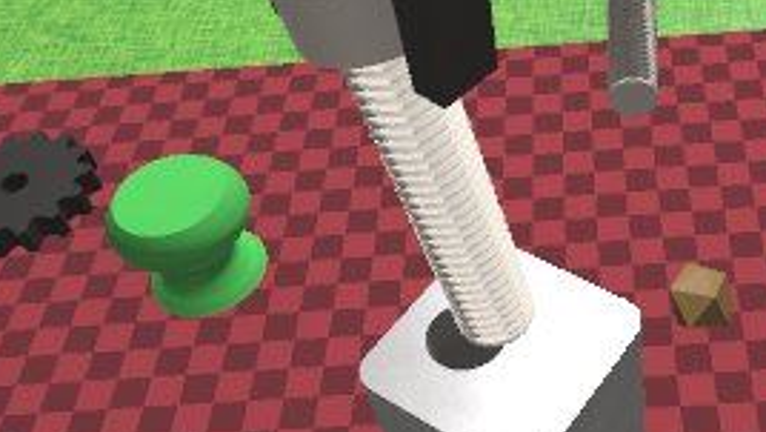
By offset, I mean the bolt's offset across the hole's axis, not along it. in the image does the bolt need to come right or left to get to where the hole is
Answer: left
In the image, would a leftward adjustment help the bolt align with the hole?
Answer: Yes
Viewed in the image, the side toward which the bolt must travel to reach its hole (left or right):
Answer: Left
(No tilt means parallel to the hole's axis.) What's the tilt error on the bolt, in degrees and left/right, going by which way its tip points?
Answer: 6.5° right
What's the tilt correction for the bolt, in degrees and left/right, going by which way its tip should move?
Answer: 6.5° left
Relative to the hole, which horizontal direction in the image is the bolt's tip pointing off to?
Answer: Right
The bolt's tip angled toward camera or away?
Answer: toward
